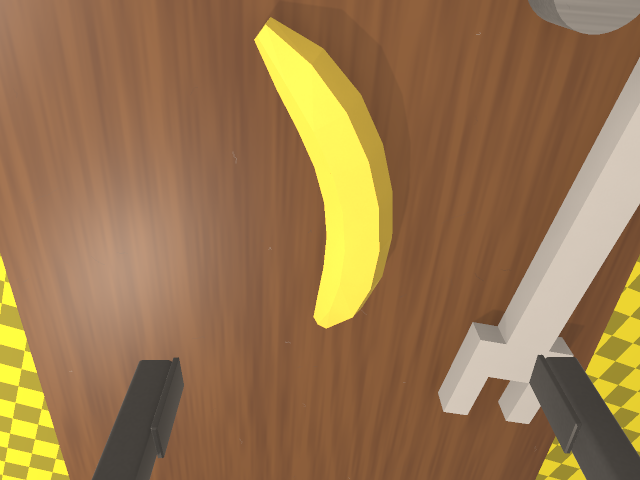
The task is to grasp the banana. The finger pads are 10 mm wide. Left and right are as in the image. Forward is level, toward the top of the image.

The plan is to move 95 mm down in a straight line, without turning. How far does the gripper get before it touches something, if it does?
All the way
